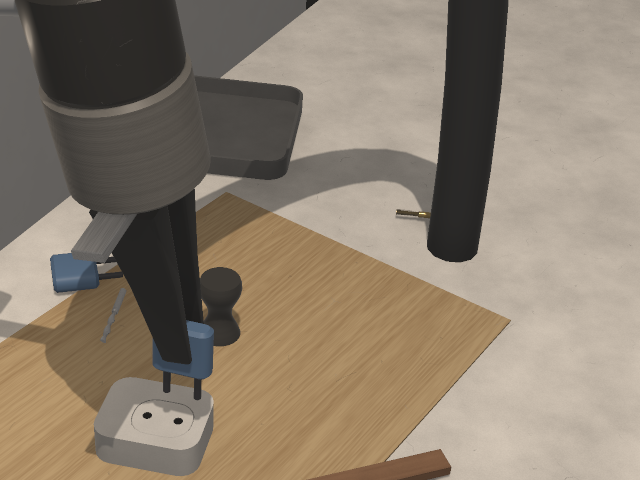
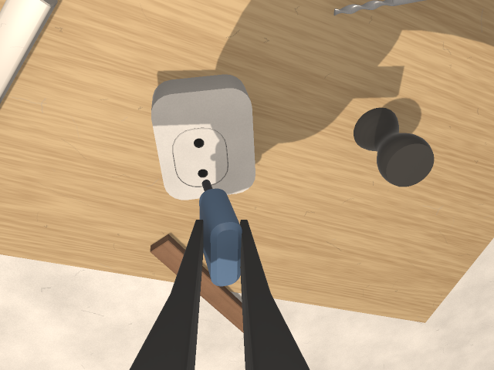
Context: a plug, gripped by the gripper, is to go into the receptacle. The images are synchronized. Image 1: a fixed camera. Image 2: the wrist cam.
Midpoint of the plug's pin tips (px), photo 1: [182, 394]
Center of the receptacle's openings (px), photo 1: [162, 418]
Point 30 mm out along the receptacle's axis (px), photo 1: [161, 380]
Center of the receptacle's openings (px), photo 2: [200, 158]
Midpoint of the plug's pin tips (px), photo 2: [206, 198]
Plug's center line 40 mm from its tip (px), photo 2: [222, 246]
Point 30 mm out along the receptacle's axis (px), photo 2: [204, 188]
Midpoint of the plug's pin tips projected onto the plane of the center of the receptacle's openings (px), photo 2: [203, 177]
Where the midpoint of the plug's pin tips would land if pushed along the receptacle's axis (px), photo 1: [182, 421]

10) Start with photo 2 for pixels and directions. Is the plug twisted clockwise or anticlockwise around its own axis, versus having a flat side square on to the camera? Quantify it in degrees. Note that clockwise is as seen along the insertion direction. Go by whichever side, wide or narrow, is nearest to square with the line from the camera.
Clockwise, 15 degrees

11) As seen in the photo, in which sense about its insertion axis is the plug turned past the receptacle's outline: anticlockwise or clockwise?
clockwise

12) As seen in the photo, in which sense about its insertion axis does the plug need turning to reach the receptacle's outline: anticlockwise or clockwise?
anticlockwise

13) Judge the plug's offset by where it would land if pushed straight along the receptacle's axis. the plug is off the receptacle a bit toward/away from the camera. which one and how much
away, 12.0 mm

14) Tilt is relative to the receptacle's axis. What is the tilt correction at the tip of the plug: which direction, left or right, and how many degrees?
Right, 7°

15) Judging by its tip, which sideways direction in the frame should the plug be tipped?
Right

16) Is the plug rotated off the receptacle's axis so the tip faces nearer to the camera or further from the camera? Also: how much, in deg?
Further, 1 degree
